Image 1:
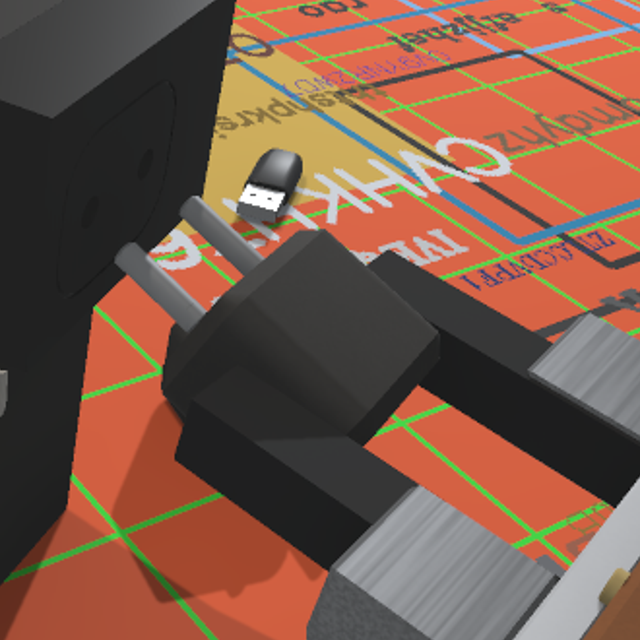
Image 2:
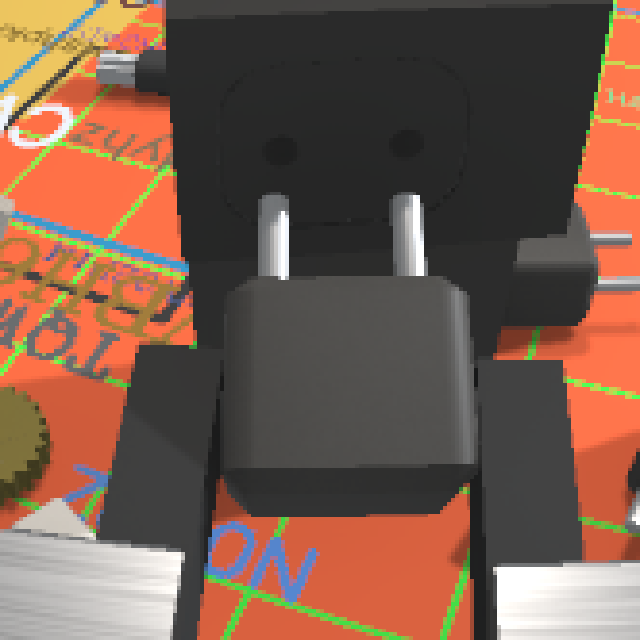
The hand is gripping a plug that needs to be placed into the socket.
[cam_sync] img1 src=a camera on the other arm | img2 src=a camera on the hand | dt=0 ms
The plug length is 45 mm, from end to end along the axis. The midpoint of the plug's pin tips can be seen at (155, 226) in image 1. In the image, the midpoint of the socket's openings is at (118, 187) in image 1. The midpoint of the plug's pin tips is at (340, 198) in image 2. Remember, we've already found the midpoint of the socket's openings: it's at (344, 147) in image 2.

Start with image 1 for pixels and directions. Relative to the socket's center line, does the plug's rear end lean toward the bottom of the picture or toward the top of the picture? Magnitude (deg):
22.7 deg down
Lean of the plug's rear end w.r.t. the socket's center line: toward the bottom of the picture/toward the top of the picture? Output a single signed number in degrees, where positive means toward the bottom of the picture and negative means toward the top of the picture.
+22.7
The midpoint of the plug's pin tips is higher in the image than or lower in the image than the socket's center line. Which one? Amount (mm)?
3.7 mm lower
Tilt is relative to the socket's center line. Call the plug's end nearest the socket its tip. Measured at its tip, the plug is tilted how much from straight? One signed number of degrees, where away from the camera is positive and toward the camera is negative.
-9.2°
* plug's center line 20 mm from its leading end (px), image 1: (249, 314)
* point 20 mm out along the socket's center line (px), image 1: (233, 230)
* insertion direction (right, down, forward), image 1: [-0.84, -0.32, 0.44]
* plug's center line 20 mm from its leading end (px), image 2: (344, 328)
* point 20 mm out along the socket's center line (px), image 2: (365, 235)
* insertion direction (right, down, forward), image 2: [-0.12, -0.54, 0.83]
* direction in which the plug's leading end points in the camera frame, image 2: [-0.01, -0.84, 0.55]
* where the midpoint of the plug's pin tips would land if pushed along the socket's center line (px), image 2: (333, 166)
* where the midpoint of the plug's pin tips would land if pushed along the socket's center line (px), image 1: (111, 209)
